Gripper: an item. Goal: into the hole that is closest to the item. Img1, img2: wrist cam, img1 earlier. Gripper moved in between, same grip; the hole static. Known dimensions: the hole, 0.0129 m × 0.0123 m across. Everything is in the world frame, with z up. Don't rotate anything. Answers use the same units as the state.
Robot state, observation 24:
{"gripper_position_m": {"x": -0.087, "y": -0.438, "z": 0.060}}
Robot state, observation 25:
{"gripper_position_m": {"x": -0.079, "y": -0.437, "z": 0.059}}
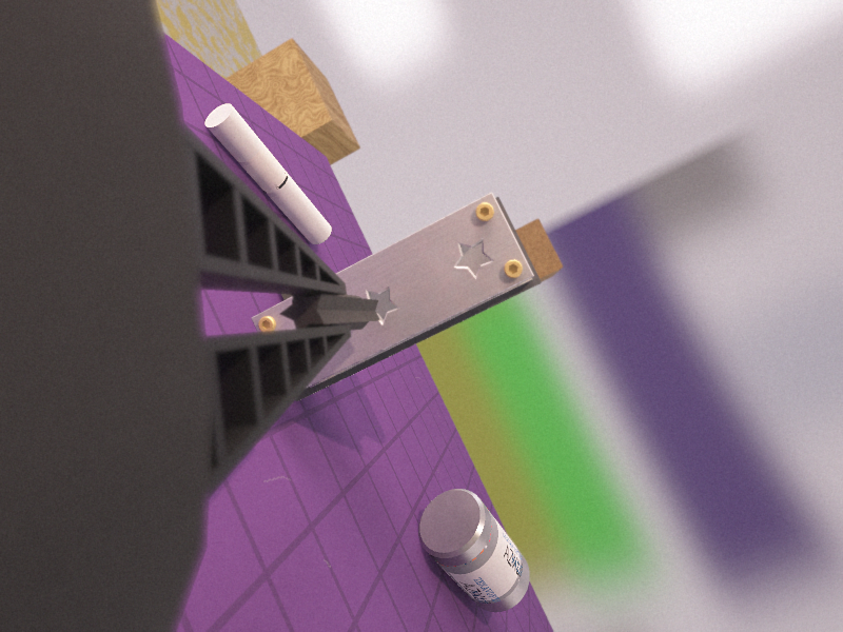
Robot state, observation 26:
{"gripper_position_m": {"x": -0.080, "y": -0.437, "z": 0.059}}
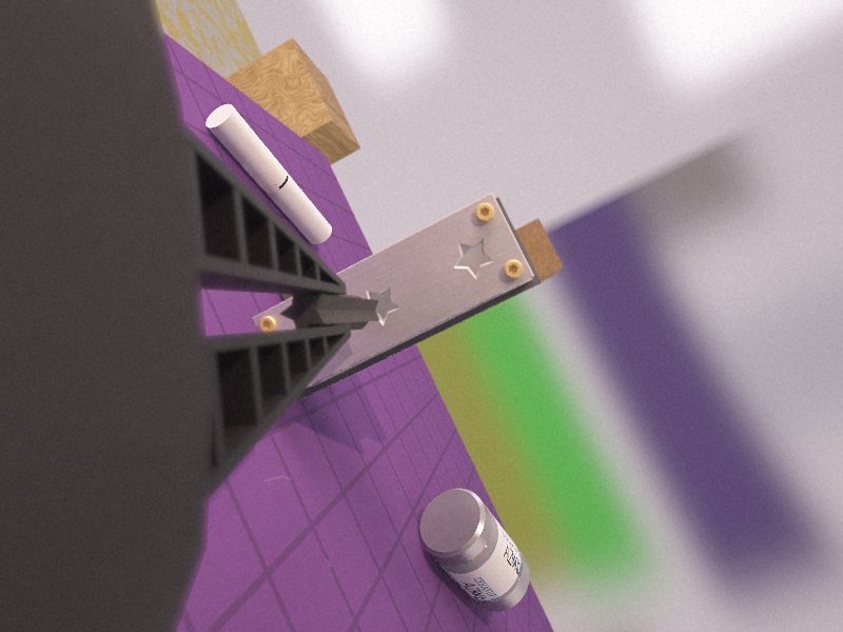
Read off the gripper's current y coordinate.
-0.437
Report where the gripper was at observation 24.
{"x": -0.087, "y": -0.438, "z": 0.060}
